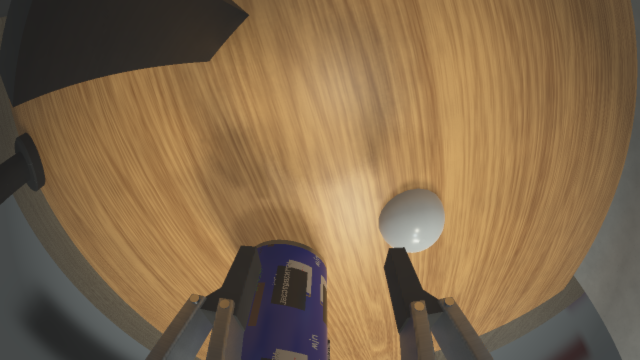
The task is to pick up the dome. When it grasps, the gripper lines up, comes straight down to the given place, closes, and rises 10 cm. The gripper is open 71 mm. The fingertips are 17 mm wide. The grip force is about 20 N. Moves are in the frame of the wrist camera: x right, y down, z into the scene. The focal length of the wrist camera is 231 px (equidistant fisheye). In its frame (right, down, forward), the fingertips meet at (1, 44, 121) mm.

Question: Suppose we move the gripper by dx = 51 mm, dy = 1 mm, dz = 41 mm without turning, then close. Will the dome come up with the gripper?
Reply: No.

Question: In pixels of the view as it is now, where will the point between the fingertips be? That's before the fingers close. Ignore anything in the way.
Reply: (390, 239)
